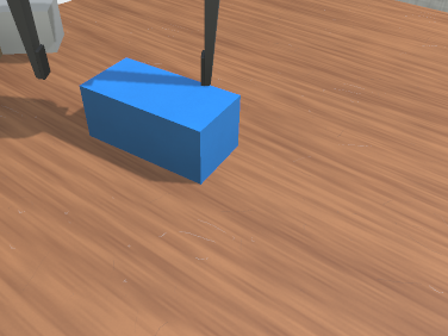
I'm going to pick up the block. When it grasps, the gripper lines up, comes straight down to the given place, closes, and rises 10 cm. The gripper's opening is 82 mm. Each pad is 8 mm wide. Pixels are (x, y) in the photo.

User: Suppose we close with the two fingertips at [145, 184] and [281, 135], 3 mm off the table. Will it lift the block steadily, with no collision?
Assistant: No.
